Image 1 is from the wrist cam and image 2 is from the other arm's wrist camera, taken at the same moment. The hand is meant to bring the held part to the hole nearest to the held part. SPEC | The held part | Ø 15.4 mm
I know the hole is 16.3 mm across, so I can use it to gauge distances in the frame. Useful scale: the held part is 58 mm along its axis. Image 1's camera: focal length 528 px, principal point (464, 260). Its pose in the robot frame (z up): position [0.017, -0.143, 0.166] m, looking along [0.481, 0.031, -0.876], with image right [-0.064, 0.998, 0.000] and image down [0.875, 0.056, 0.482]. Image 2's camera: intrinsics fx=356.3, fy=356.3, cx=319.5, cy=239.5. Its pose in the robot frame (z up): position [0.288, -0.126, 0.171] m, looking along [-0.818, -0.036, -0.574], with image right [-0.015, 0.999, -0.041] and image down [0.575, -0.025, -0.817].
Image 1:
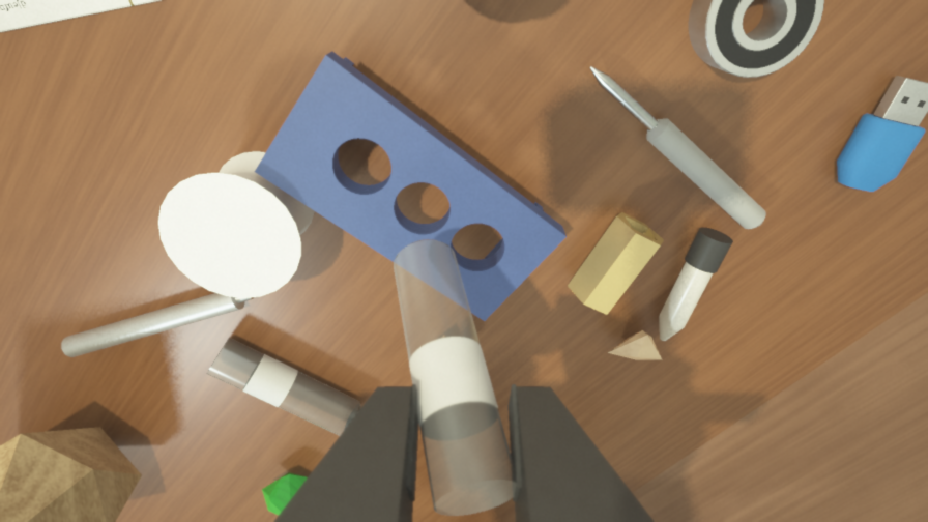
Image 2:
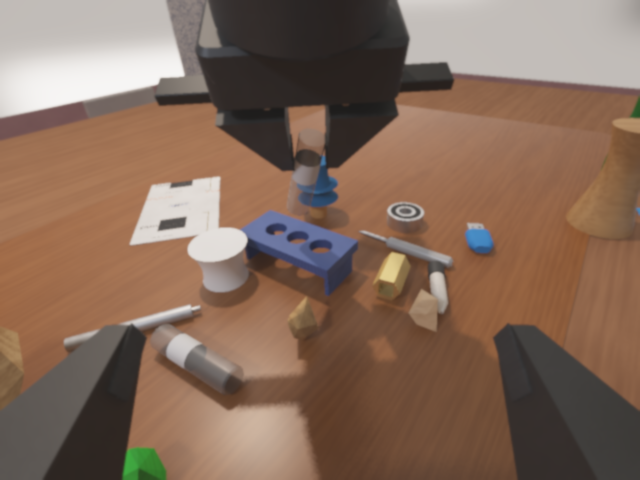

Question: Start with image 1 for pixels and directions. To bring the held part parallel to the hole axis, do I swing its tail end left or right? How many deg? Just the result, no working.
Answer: Left, 15°
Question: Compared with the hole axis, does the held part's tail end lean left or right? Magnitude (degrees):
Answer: Right, 15°
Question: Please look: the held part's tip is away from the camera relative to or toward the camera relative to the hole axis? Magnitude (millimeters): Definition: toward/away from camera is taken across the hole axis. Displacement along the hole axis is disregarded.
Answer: Away, 2.2 mm
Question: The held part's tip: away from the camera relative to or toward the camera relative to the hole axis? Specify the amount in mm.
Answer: Away, 2.2 mm
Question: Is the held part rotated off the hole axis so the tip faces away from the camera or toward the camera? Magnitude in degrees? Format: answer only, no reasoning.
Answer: Toward, 16°
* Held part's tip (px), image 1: (424, 259)
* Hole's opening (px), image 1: (422, 209)
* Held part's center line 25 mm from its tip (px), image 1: (442, 343)
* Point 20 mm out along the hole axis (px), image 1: (416, 240)
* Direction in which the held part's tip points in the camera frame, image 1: [-0.21, -0.72, 0.66]
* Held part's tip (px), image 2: (297, 207)
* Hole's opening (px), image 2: (297, 237)
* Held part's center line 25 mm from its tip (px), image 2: (303, 181)
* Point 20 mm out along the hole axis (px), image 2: (295, 213)
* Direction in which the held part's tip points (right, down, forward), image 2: [-0.19, 0.59, 0.78]
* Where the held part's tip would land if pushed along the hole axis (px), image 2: (300, 239)
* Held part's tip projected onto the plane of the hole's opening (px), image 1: (429, 217)
